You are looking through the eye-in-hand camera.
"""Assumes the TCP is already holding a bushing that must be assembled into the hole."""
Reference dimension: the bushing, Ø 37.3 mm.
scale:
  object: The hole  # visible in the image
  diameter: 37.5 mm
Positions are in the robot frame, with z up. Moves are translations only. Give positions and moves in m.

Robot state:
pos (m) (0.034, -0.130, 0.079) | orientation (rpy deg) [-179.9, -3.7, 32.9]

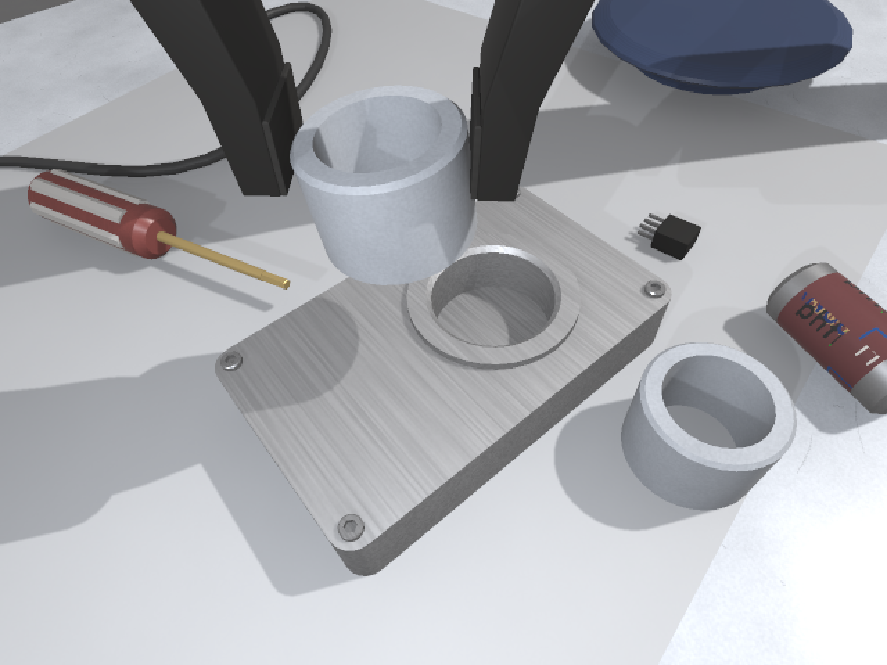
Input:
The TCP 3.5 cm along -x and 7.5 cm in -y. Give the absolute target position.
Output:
(-0.001, -0.205, 0.079)
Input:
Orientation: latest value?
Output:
[-179.9, -3.7, 32.9]
